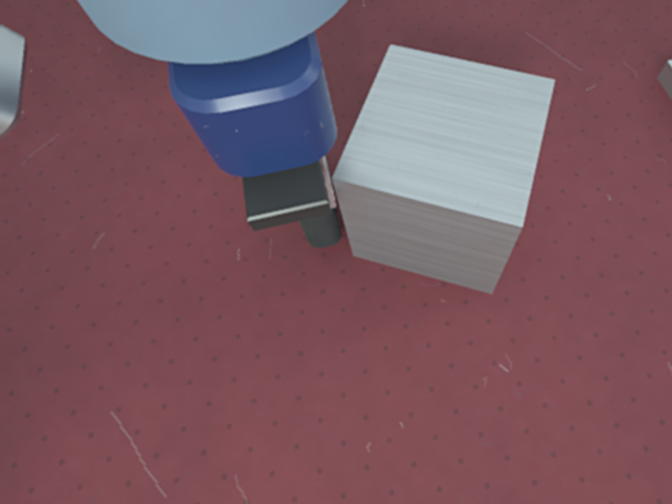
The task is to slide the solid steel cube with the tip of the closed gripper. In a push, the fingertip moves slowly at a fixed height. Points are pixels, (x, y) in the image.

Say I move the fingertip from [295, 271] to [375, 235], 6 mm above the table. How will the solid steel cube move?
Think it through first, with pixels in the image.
In the image, it goes mostly right.
The center of mass is at [444, 176]. Projected to the push's height, it's at [440, 207].
The push's line passes through the center of mass.
Pushing right, through the center of mass, slides it with almost no turn.
Answer: It slides along with almost no turn.
